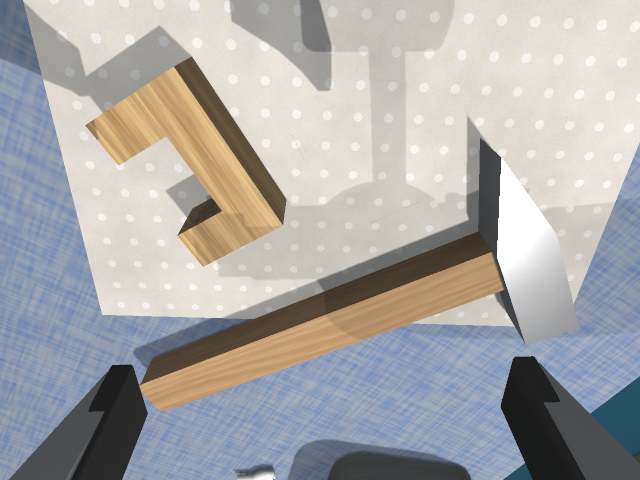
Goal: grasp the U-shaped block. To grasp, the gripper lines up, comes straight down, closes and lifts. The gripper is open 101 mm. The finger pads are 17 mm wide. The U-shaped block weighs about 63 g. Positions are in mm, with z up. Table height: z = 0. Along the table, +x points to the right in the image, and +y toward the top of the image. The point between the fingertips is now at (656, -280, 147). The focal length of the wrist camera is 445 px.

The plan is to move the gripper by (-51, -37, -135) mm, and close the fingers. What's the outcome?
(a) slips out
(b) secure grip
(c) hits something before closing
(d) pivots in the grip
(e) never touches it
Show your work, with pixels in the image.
Open fingertips: (144, 252) and (318, 248)
Their height above the table: 13 mm
Way in: clear.
The fingers overlap it by 20 mm from their tips.
They meet a corner or a slope.
That's too steep for friction to hold.
Answer: a
